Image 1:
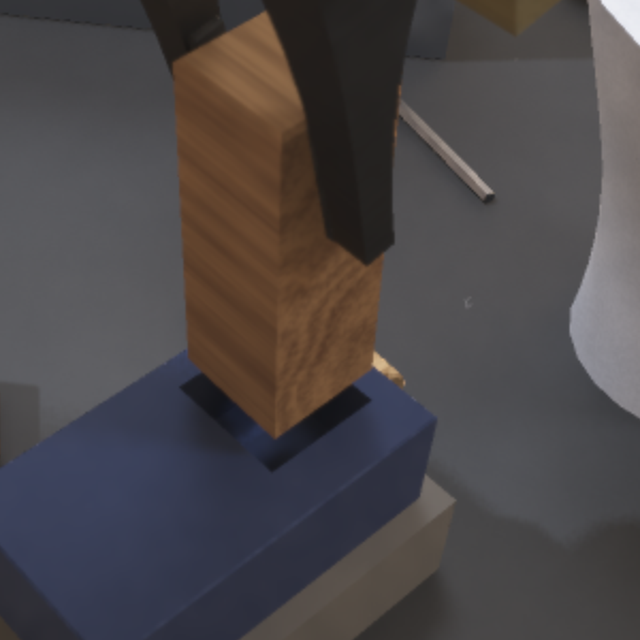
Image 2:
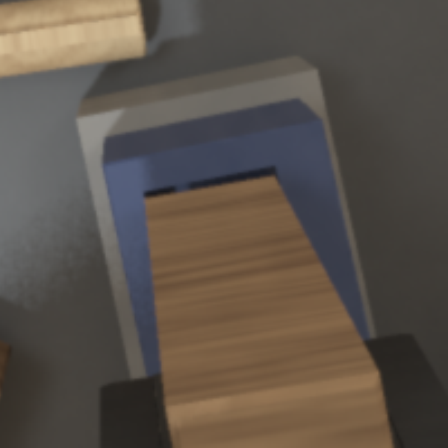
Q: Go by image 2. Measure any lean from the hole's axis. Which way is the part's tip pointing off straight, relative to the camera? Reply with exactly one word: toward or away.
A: toward
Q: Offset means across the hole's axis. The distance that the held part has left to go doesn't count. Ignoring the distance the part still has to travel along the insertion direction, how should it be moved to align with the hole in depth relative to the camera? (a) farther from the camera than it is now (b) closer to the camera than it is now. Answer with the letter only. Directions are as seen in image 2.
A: a
